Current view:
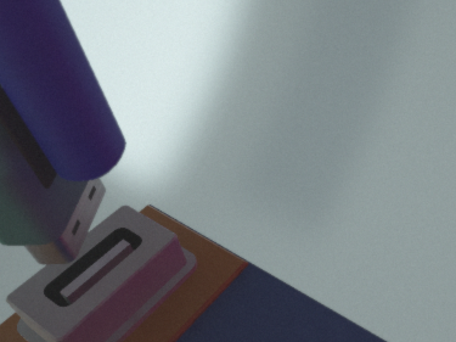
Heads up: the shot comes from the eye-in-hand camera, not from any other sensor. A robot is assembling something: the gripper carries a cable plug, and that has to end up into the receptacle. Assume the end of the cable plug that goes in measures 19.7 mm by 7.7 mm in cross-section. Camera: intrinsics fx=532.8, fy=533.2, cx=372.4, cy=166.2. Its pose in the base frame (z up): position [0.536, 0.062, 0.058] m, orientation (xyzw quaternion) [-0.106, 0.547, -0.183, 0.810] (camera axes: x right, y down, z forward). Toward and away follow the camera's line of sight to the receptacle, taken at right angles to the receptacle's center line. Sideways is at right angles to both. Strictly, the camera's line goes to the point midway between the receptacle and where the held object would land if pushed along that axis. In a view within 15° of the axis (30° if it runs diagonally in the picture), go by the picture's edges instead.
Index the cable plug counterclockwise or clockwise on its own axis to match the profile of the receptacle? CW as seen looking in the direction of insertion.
clockwise
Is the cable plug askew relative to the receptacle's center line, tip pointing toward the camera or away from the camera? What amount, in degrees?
away, 1°
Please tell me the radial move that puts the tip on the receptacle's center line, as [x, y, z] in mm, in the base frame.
[-1.0, 1.3, -3.2]
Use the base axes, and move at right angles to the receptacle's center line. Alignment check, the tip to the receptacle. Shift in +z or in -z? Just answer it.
-z
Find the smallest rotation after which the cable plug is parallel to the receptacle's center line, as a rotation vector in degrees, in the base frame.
[0, 0, 2]
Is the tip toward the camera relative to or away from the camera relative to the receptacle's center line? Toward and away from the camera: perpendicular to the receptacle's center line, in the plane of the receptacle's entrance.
away
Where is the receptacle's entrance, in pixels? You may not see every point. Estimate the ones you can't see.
x=94, y=264
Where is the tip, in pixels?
x=73, y=223
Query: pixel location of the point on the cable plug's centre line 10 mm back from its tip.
x=51, y=190
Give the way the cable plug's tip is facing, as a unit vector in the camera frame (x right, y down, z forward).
[0.01, 0.69, 0.72]
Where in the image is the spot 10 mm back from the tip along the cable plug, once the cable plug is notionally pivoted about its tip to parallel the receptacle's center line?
x=52, y=189
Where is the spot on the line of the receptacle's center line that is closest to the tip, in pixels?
x=76, y=235
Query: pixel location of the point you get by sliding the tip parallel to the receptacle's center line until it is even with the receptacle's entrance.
x=91, y=252
